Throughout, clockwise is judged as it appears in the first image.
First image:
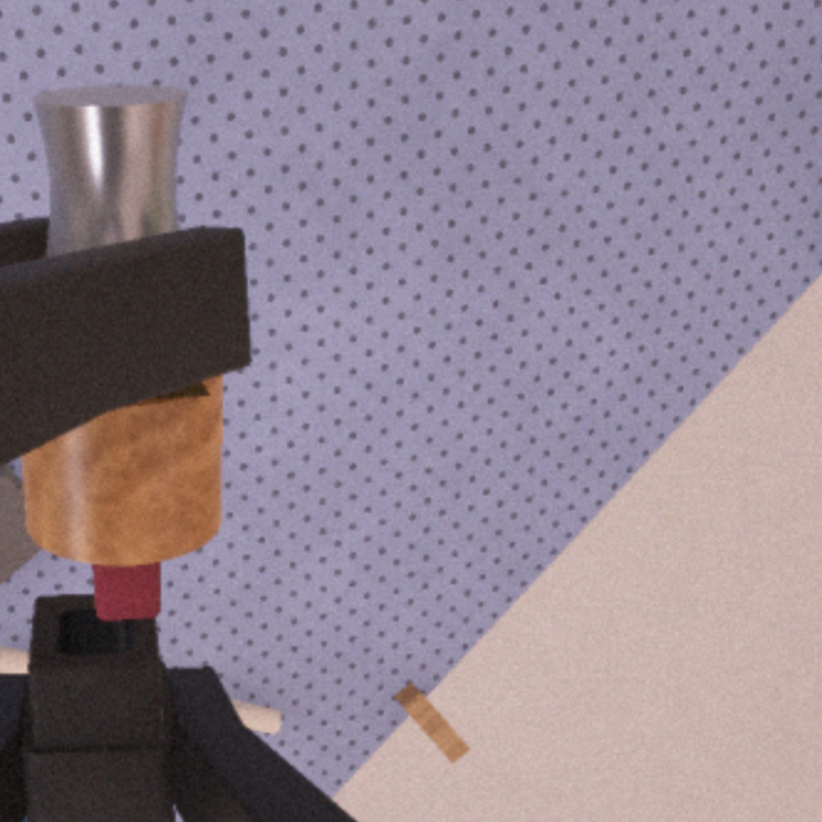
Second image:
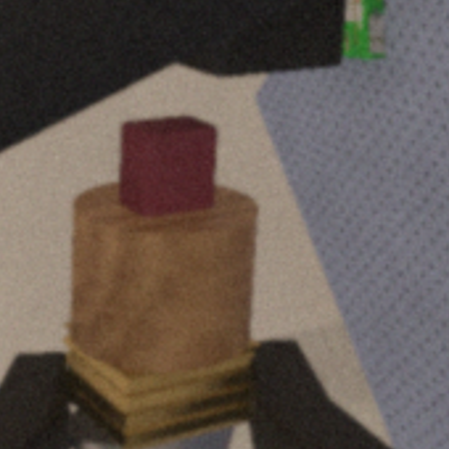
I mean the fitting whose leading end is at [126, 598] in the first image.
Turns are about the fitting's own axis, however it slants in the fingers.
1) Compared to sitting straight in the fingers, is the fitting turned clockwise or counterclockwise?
Clockwise
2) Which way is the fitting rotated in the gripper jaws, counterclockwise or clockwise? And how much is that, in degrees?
Clockwise, 30°
